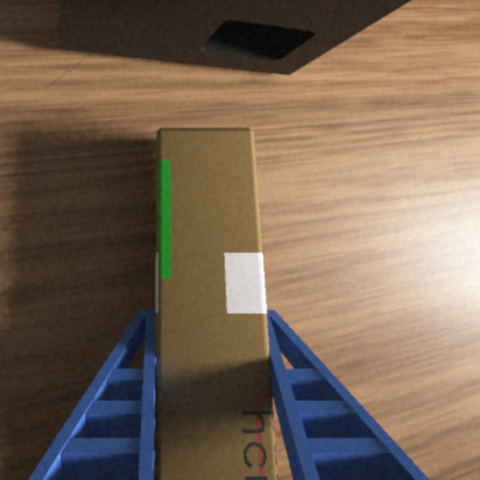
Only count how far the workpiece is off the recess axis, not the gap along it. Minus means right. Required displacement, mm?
-12.1 mm
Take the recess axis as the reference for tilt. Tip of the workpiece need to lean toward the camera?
No
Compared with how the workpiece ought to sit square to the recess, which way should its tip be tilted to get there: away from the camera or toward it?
Away from the camera
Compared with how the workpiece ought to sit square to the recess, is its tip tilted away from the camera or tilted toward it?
Toward it
